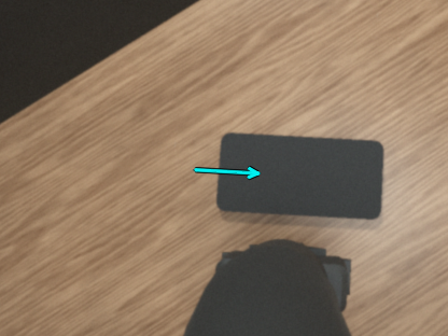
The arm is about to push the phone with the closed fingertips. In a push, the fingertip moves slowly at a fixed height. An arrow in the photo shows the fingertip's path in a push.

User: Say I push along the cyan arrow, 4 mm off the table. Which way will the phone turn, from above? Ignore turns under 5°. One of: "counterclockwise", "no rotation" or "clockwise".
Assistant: no rotation
